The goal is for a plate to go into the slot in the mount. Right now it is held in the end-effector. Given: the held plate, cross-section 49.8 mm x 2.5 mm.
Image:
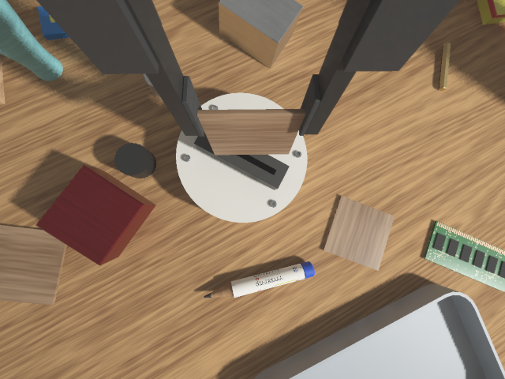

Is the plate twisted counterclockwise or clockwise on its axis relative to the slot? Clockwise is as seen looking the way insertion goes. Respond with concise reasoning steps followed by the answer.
Across its bottom, its midline runs from (215, 153) to (288, 152)
Matched to the slot, that would run from (219, 137) to (285, 169)
So it's rolled about 28° counterclockwise
=> Counterclockwise
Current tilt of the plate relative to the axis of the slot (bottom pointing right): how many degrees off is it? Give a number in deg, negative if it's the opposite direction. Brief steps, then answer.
Bottom at (251, 153)
50 mm back along its center line: (251, 114)
If it were straight, that would be at (264, 128)
The difference has a component of 12.5 px left
At about 2.12 px/mm, that's 12.5 / 2.12 = 5.9 mm
Its upper end leans asin(5.9 / 50) = 7° that way, so its bottom points right
=> 7
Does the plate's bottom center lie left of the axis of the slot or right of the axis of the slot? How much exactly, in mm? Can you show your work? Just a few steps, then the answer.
Bottom at (251, 153), slot at (242, 155)
Gap along the axis ≈ 3.2 mm
Pushed straight in, it lands at (251, 154)
Its miss has a component of 8.7 px right
Scale that way ≈ 1.45 px/mm
Offset = 8.7 / 1.45 = 6.0 mm
=> Right, 6.0 mm
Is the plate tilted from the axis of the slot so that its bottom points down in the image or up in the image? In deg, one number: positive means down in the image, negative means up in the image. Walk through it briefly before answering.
Bottom at (251, 153)
50 mm back along its center line: (251, 114)
If it were straight, that would be at (264, 128)
The difference has a component of 14.0 px up in the image
At about 2.09 px/mm, that's 14.0 / 2.09 = 6.7 mm
Its upper end leans asin(6.7 / 50) = 8° that way, so its bottom points down in the image
=> 8
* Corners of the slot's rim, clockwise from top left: (210, 134), (276, 170), (274, 175), (207, 139)
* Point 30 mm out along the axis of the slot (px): (246, 143)
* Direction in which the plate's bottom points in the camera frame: [0.00, 0.21, 0.98]
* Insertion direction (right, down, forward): [-0.12, 0.08, 0.99]
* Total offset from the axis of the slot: 6.0 mm
